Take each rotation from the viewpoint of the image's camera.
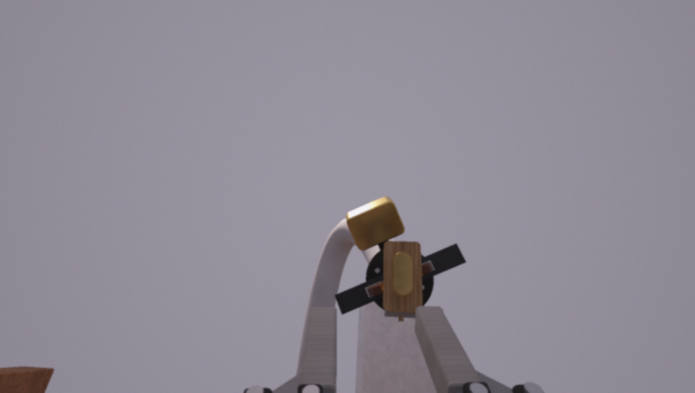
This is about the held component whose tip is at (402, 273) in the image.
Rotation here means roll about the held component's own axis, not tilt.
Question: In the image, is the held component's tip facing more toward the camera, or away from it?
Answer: Toward
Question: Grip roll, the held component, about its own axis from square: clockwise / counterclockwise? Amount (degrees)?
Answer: 24° clockwise
